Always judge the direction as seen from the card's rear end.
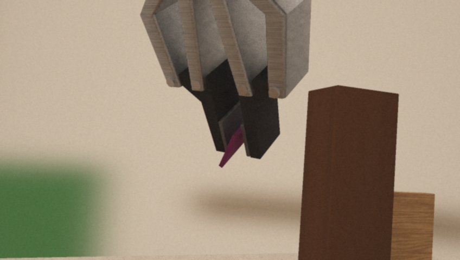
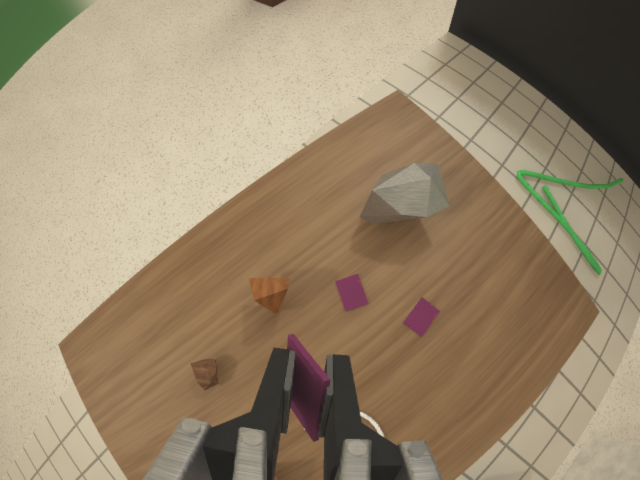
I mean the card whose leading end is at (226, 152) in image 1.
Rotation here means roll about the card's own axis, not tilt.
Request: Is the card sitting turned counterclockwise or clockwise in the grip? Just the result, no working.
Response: Counterclockwise
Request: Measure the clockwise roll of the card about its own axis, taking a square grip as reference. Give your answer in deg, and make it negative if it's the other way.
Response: -32
